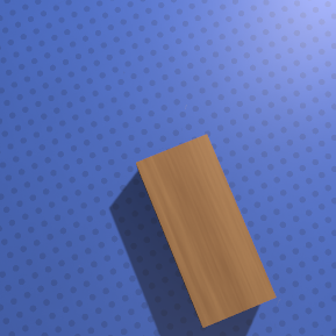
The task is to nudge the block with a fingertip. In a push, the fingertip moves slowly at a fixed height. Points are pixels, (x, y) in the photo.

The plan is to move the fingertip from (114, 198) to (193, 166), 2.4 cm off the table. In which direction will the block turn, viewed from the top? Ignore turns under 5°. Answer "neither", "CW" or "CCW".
CW

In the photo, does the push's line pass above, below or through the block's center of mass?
Above it

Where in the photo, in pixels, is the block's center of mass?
(202, 229)

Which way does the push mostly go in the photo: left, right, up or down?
right
